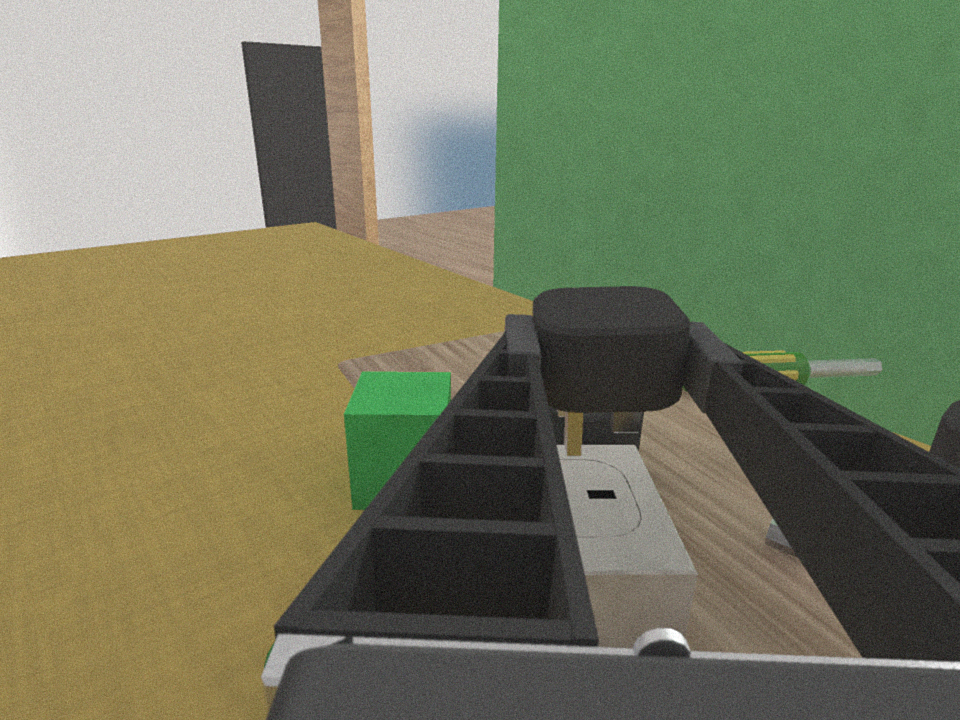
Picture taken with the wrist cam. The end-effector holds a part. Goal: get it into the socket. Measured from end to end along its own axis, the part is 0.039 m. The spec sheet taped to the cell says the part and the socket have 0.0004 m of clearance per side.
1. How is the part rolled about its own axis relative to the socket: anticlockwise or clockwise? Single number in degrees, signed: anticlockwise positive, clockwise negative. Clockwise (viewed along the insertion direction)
-1.9

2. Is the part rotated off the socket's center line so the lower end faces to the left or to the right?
right

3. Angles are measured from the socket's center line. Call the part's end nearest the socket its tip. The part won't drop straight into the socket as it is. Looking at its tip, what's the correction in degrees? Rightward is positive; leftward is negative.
-2.2°
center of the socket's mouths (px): (577, 494)
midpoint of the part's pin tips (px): (599, 430)
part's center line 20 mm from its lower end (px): (603, 370)
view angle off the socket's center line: 54.5°
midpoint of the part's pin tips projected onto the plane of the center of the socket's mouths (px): (592, 497)
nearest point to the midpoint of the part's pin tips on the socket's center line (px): (584, 427)
